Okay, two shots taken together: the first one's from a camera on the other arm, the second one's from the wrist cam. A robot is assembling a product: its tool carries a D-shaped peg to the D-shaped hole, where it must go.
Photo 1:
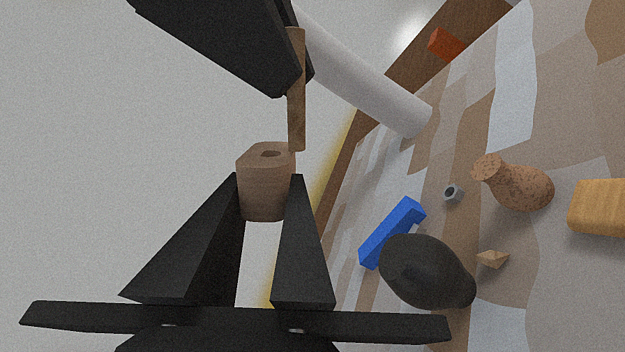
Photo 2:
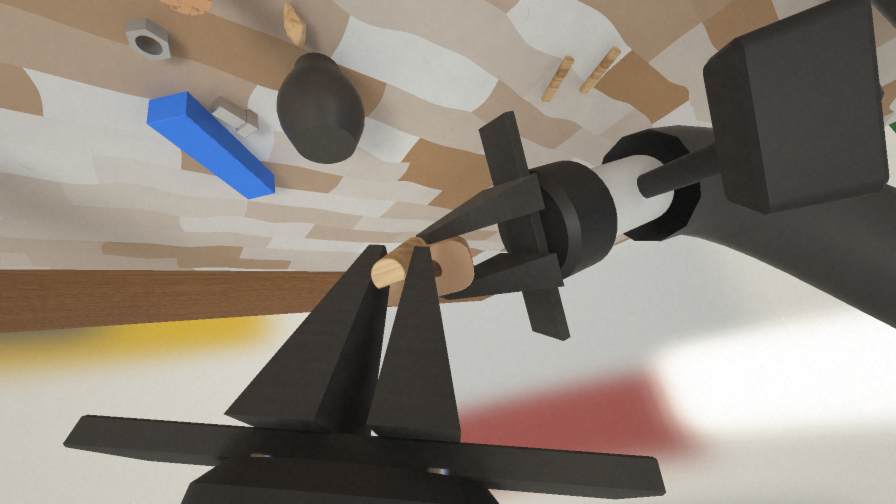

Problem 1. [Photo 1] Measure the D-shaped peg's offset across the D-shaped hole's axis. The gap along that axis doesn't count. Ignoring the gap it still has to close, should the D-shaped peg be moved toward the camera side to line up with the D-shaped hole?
Yes

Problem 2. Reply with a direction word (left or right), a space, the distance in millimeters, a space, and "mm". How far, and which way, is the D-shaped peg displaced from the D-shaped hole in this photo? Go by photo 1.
right 11 mm

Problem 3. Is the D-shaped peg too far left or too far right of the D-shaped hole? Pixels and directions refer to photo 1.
right
